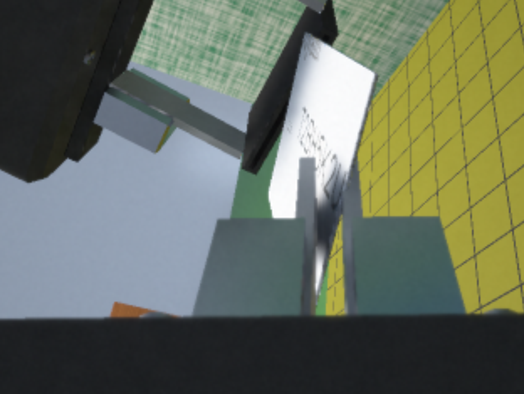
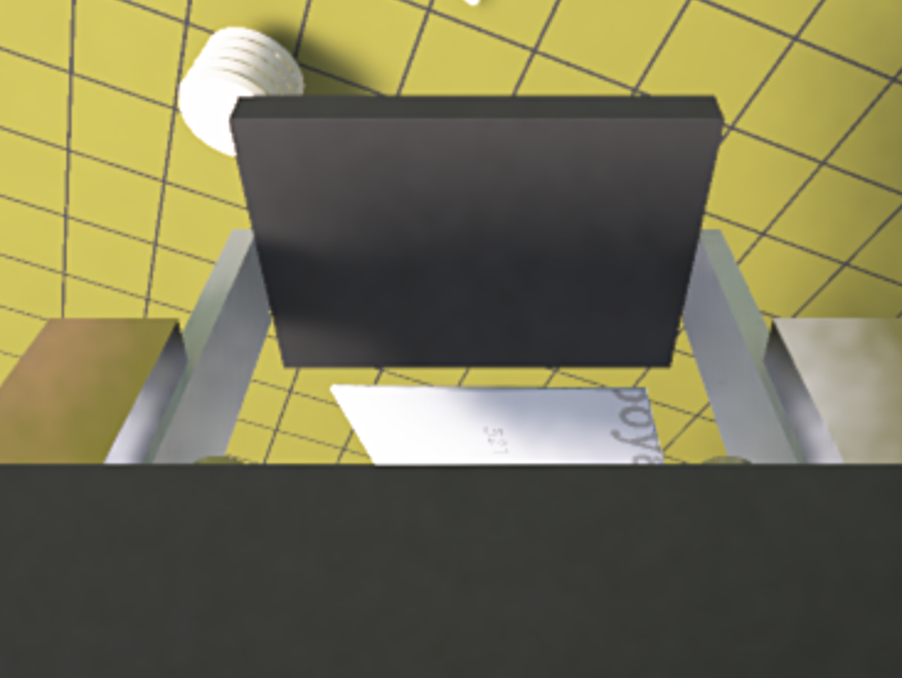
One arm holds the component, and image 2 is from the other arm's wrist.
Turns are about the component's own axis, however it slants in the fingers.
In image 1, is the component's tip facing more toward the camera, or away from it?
Away

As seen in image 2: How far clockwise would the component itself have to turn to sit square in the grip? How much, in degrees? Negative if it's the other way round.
14.8

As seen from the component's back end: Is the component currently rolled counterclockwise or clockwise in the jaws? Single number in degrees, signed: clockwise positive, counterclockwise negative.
14.8

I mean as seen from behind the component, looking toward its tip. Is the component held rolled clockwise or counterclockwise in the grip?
Clockwise

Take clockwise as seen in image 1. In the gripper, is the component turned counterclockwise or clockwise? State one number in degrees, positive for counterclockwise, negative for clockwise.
-14.8
